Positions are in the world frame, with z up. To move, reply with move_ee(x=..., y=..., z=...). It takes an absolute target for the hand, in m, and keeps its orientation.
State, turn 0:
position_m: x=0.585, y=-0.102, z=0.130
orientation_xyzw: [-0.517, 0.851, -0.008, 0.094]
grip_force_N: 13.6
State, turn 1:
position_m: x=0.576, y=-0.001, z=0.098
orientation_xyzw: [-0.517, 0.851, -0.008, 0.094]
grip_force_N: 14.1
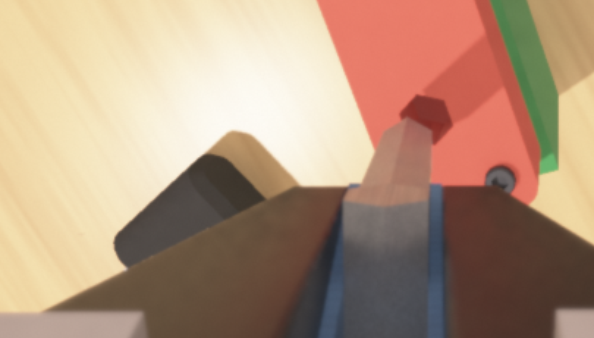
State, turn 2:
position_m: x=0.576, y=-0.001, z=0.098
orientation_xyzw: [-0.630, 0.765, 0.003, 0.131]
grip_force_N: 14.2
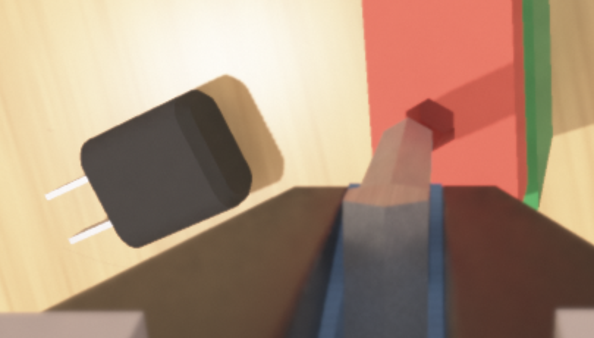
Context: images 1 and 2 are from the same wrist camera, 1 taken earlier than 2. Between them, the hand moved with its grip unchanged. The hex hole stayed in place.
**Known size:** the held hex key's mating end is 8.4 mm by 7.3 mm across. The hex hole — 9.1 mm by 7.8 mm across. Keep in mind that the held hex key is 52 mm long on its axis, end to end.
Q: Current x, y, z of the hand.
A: x=0.576, y=-0.001, z=0.098
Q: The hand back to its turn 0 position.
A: move_ee(x=0.585, y=-0.102, z=0.130)
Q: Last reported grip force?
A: 14.2 N
